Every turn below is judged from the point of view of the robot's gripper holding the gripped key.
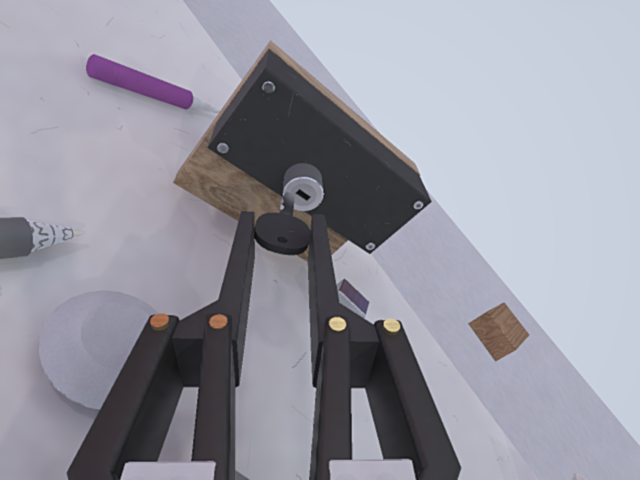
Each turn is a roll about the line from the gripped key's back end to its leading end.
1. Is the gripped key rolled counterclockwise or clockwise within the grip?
clockwise
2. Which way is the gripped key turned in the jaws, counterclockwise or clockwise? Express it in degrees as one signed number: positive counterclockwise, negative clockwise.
-11
